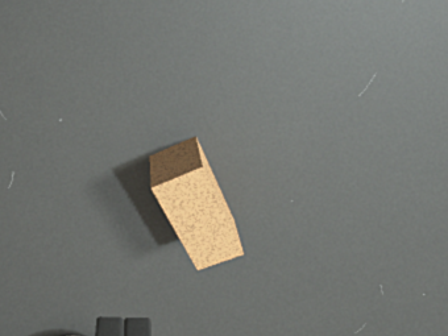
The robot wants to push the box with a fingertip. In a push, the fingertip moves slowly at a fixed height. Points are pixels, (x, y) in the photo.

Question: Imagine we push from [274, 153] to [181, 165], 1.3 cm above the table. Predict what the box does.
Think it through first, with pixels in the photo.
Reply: In the photo, it goes mostly left.
The center of mass is at [196, 205]. Projected to the push's height, it's at [195, 199].
The push's line passes above the center of mass.
Pushing left, above the center of mass, turns it counterclockwise.
Answer: It slides, and turns counterclockwise by about 30° (seen from above).
